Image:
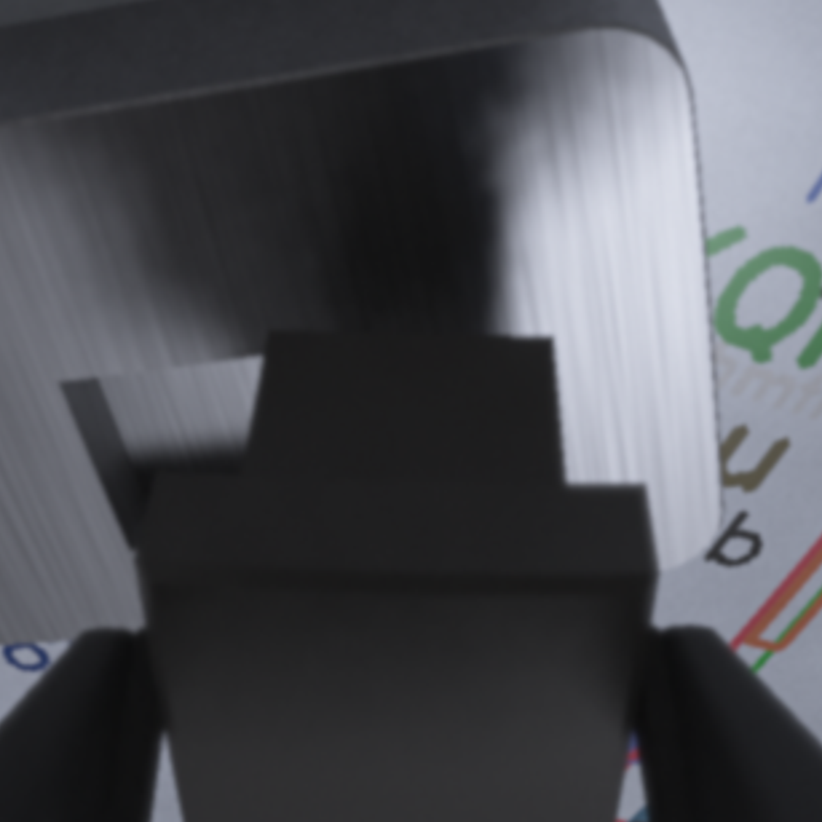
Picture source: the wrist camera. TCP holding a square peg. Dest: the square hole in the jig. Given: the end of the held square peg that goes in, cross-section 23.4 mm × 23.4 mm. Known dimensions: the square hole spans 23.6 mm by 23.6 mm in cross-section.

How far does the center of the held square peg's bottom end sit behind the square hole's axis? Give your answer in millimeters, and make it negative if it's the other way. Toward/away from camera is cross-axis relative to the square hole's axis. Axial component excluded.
-14
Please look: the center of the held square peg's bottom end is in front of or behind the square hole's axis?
In front
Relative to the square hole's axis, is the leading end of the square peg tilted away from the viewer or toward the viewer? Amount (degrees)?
2° away
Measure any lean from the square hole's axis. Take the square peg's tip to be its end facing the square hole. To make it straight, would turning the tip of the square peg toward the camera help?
Yes
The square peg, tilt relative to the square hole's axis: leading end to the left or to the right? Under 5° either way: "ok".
ok
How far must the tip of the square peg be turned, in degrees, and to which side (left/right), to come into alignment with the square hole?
3 degrees, left
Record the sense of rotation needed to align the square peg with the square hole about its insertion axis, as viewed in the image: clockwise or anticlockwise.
anticlockwise
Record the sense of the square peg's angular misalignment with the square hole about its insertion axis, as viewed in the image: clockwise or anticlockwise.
clockwise
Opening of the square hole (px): (208, 458)
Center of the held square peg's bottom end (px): (410, 442)
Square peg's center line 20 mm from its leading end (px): (402, 610)
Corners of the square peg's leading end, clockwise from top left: (268, 329), (553, 335), (538, 540), (282, 534)
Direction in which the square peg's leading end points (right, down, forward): [0.02, -0.43, 0.90]
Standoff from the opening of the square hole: 11 mm
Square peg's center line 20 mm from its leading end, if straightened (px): (414, 616)
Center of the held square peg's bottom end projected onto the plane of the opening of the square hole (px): (408, 363)
